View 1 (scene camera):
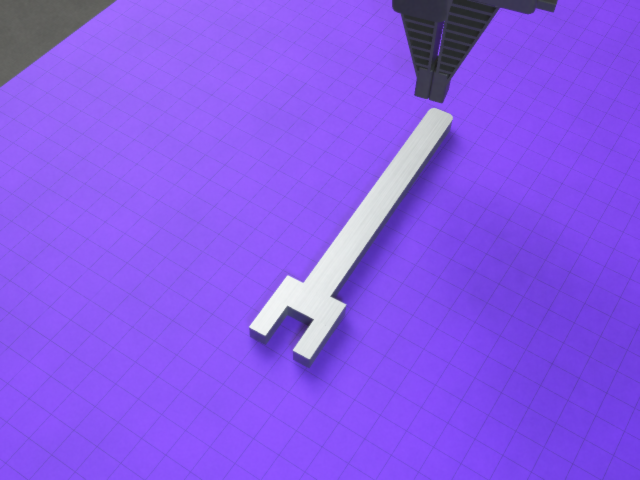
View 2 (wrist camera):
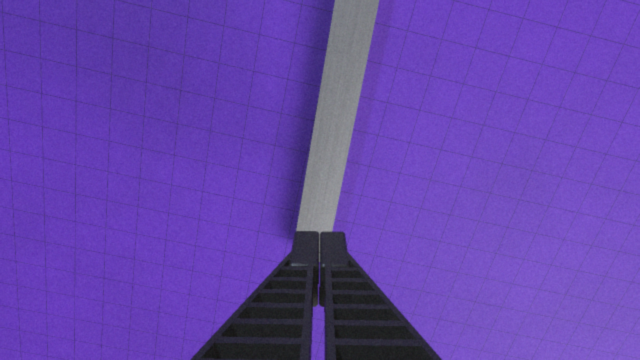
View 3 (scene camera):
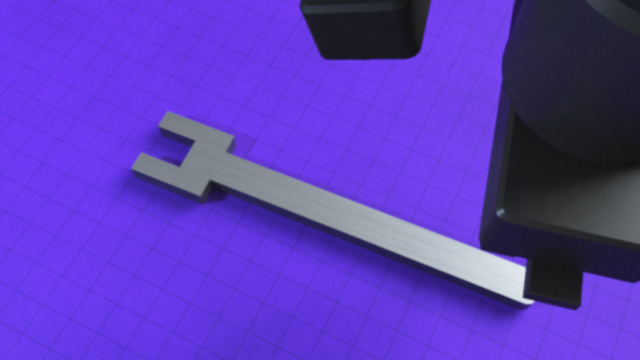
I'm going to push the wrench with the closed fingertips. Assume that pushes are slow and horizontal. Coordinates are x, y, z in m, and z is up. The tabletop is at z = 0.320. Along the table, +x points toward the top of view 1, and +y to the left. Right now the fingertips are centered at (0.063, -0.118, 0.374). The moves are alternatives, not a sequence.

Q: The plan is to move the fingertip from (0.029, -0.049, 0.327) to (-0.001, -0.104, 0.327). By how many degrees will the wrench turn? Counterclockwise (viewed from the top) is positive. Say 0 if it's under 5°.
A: -21

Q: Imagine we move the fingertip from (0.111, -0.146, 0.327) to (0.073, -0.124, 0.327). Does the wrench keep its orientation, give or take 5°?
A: Yes

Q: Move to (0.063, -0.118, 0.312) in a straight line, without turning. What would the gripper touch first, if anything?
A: The wrench
